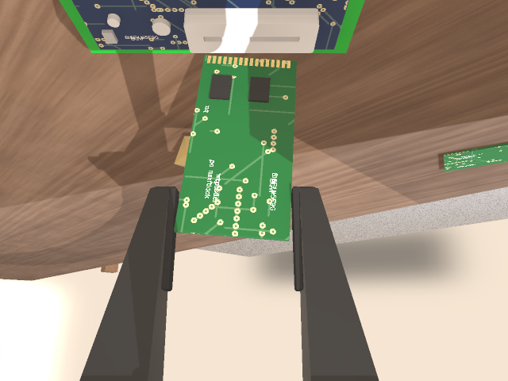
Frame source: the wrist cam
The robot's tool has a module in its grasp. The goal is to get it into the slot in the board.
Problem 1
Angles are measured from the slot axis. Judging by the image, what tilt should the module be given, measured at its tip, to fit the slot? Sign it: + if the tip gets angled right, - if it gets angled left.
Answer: -5°
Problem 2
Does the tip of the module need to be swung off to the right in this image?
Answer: No.
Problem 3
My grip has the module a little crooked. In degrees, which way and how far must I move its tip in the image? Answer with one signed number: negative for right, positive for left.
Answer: 5°
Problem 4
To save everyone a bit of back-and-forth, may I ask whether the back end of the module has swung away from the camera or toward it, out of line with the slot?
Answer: Toward
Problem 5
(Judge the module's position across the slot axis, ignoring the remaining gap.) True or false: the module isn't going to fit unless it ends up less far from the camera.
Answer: True
